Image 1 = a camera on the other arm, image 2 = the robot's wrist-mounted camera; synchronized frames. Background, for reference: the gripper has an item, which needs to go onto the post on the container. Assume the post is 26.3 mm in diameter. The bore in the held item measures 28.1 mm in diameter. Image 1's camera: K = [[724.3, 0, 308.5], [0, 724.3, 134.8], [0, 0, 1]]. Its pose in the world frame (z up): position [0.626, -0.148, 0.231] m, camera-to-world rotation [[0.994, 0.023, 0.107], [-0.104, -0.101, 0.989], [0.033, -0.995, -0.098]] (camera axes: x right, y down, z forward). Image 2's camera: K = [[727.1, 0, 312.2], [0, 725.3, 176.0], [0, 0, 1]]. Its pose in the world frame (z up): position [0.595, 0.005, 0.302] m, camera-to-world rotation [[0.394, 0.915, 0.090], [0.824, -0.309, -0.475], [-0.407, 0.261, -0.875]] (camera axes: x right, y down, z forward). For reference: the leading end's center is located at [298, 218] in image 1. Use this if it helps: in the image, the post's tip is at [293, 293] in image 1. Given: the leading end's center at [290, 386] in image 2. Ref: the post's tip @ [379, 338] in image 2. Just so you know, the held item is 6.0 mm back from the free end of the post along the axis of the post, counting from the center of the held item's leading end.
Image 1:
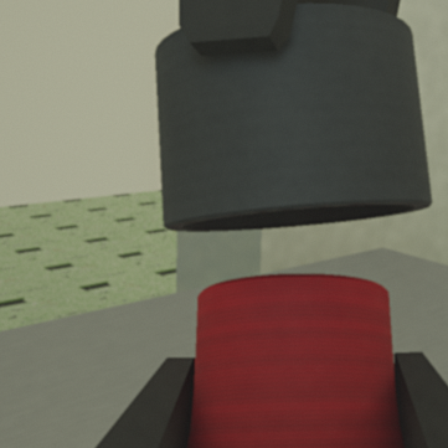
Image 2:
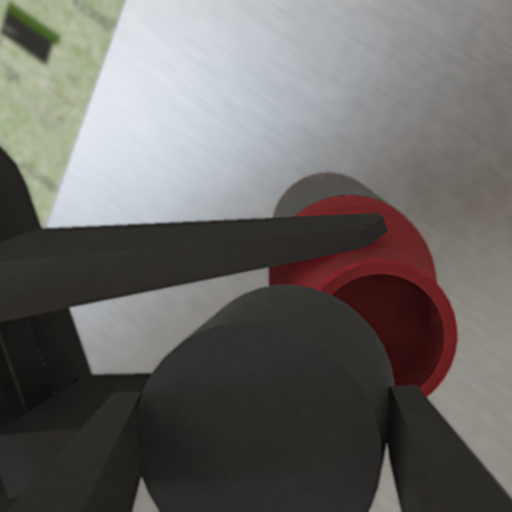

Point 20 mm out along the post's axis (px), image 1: [291, 159]
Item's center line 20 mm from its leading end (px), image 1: [285, 60]
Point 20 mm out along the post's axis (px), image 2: [399, 382]
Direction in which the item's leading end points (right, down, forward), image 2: [0.19, -0.08, 0.98]
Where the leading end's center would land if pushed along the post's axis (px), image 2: [289, 373]
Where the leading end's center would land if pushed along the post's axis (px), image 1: [299, 267]
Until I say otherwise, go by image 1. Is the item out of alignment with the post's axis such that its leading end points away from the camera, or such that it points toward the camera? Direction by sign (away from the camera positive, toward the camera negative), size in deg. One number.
13
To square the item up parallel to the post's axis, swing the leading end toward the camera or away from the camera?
Toward
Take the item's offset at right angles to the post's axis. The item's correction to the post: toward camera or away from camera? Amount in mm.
Away from camera, 15.7 mm.
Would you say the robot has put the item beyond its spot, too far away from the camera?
No
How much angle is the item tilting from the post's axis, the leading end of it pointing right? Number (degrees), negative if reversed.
4
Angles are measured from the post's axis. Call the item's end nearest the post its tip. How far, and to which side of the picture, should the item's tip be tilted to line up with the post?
4° to the left
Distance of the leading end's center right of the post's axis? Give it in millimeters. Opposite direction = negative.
0.8
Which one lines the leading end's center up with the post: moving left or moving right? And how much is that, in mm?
Left, 0.8 mm
